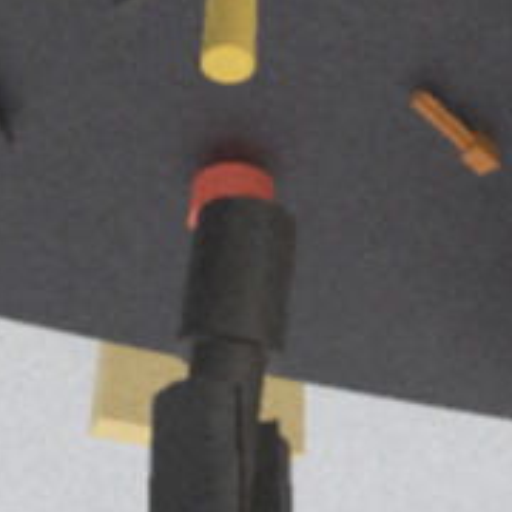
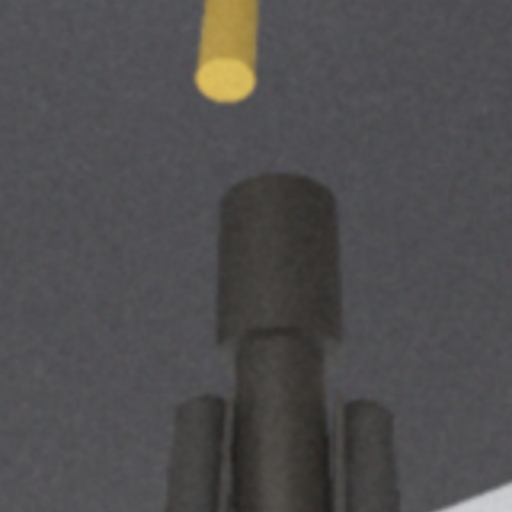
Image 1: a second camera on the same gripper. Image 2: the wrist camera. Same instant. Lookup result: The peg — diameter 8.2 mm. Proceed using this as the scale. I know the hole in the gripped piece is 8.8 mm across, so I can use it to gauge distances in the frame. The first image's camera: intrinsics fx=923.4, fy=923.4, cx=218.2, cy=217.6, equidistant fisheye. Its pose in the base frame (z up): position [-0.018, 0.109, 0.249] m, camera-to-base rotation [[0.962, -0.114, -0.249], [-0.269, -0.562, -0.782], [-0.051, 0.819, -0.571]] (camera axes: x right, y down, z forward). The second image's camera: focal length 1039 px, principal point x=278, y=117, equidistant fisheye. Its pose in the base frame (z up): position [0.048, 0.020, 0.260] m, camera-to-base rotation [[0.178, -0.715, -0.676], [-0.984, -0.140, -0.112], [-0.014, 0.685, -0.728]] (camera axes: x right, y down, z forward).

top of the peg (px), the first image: x=227, y=64
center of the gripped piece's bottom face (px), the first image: x=246, y=221
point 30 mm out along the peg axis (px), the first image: x=217, y=224
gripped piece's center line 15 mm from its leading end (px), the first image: x=234, y=315
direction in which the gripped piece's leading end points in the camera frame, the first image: [0.13, -0.85, 0.51]
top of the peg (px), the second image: x=225, y=80
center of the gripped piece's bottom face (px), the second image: x=278, y=207
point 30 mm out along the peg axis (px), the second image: x=213, y=243
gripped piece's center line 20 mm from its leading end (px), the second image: x=280, y=349
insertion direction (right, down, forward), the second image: [0.01, -0.68, 0.73]
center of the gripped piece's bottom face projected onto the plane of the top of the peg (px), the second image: x=280, y=78
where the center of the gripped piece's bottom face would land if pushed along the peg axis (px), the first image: x=251, y=95
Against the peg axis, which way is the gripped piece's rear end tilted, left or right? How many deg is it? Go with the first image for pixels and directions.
4 deg left
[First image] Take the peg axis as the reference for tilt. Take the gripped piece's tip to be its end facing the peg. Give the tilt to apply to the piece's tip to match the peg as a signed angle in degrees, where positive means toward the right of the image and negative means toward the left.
-4°
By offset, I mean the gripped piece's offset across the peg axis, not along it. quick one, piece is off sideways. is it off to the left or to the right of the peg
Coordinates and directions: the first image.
to the right
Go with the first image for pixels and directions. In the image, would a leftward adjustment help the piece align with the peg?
Yes
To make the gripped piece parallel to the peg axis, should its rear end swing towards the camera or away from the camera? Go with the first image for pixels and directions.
towards
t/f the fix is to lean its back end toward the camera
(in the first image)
true
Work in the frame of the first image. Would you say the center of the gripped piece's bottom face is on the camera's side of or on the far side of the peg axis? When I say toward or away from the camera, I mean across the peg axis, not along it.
far side
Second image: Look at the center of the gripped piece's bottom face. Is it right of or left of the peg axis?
right
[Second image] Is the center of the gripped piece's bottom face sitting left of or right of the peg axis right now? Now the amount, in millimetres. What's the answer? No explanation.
7.8 mm right
